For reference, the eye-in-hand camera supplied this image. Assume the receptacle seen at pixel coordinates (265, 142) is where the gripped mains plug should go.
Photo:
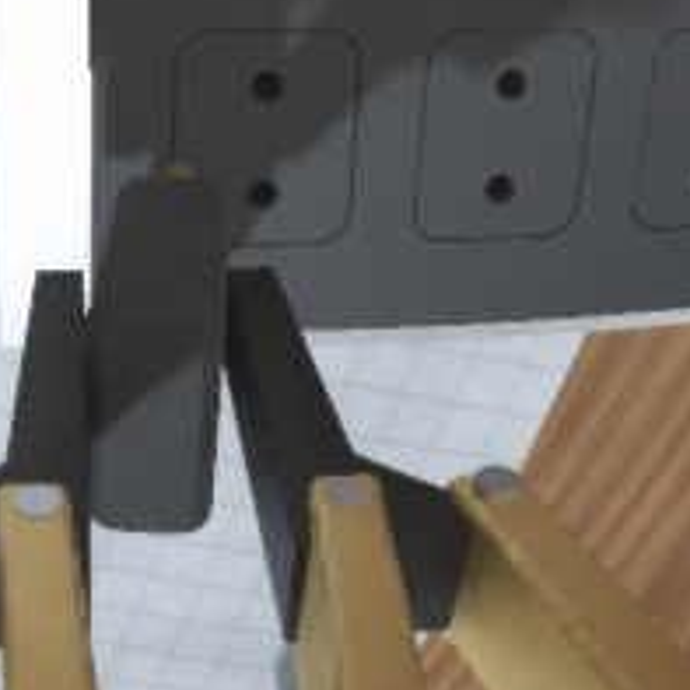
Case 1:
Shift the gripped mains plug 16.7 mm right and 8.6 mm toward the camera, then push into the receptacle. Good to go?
No. Swing the gripped mains plug's tail end 5.6 deg right, pivoting on its tip. Then make that move, and push it straight in.
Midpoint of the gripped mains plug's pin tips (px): (177, 227)
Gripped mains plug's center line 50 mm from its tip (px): (154, 400)
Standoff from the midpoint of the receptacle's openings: 6.8 mm
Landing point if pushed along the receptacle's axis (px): (175, 209)
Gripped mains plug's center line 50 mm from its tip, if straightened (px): (194, 400)
